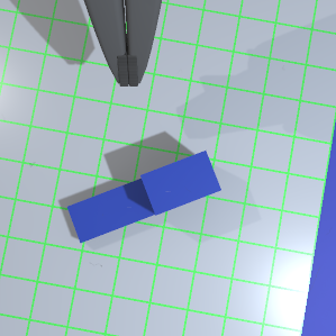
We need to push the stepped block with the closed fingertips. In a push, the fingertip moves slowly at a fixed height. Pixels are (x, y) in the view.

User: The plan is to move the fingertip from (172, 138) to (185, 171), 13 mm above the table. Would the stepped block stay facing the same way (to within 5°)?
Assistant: No
